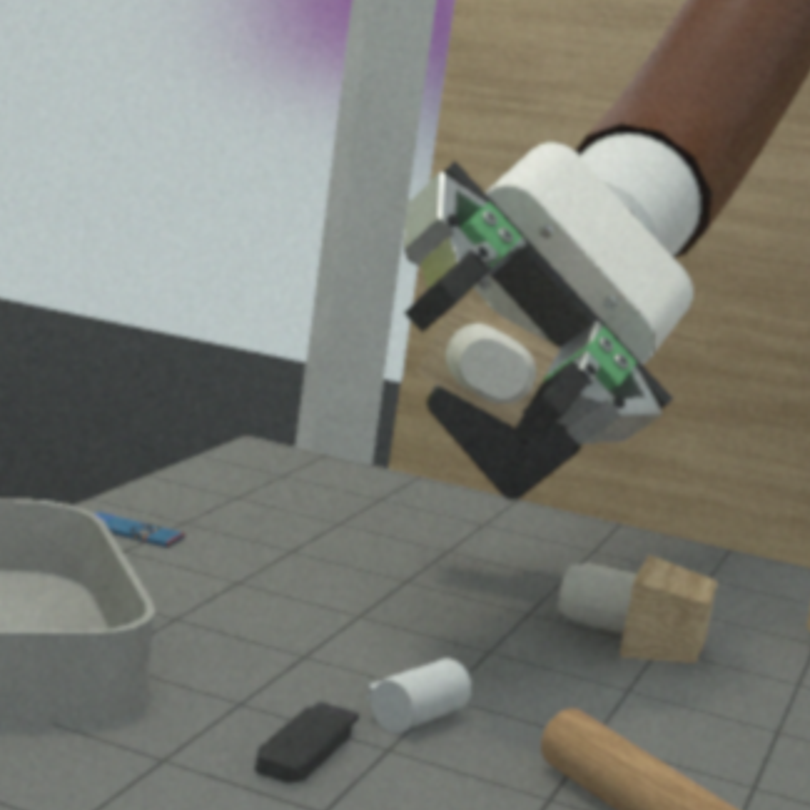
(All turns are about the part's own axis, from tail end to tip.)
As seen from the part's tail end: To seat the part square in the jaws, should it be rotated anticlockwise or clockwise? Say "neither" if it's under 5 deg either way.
anticlockwise
